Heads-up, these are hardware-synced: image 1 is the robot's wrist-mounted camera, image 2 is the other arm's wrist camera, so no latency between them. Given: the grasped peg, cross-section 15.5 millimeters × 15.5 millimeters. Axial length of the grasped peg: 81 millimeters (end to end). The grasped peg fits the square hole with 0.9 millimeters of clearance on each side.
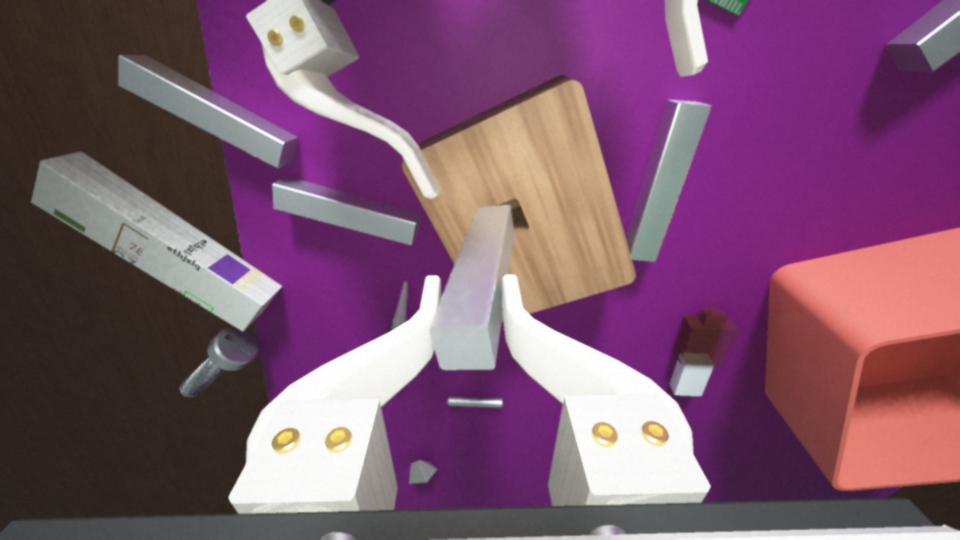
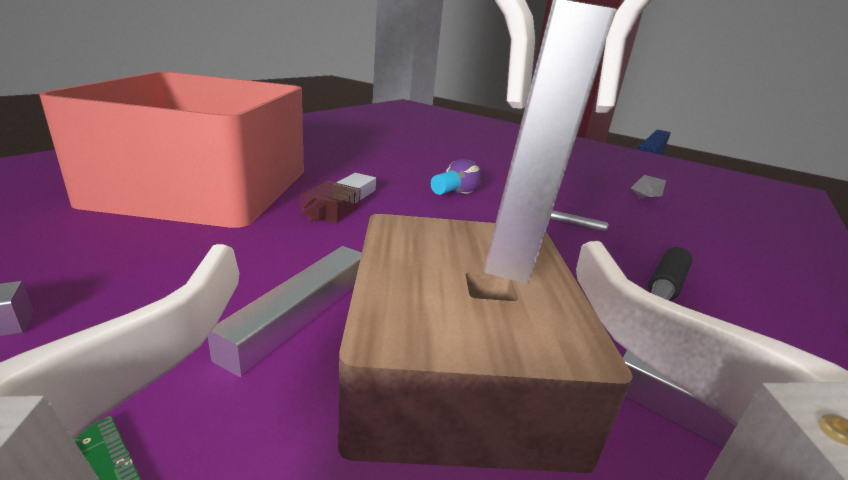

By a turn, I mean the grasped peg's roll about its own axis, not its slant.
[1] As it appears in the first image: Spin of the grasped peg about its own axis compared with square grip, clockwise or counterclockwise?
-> counterclockwise

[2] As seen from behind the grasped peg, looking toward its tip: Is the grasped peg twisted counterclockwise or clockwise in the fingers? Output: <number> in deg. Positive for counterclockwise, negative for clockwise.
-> 10

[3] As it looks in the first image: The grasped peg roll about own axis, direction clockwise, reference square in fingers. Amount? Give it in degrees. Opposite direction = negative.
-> -10

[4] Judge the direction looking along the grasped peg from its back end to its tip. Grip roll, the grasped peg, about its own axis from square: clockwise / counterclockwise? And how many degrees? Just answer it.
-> counterclockwise, 10°
